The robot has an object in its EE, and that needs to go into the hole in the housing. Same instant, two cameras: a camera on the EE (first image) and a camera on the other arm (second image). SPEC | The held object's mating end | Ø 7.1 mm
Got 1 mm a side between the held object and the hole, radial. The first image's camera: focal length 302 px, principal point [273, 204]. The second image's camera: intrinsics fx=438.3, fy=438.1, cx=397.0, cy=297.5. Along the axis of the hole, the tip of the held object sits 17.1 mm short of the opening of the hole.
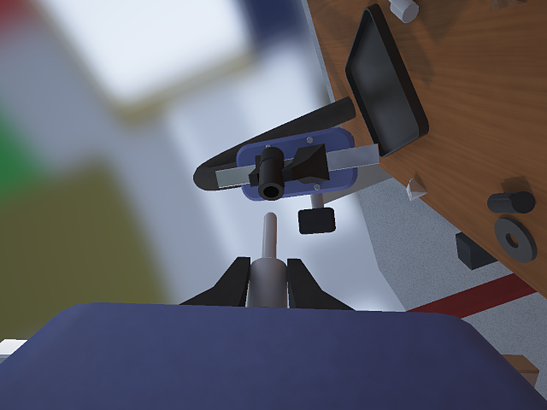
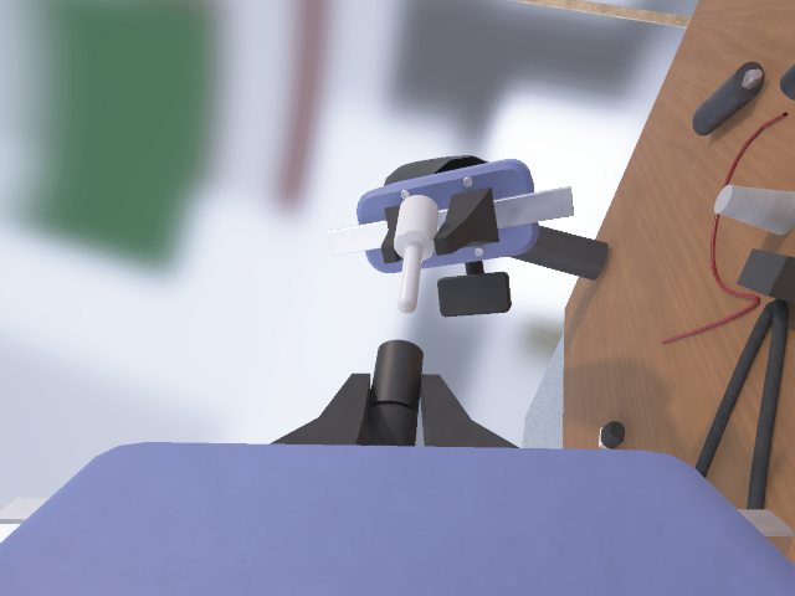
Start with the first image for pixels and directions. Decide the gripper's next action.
It's lined up and straight, so slide it straight in.
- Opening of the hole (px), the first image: [271, 192]
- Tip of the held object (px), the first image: [270, 213]
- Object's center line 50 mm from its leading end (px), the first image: [267, 301]
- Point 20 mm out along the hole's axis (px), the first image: [270, 218]
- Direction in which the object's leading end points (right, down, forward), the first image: [0.02, -0.72, 0.70]
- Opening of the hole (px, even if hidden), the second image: [400, 352]
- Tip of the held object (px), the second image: [406, 311]
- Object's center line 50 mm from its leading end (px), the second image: [417, 220]
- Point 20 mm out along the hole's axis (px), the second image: [406, 305]
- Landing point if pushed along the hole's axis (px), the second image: [400, 352]
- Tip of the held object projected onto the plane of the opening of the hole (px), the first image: [271, 192]
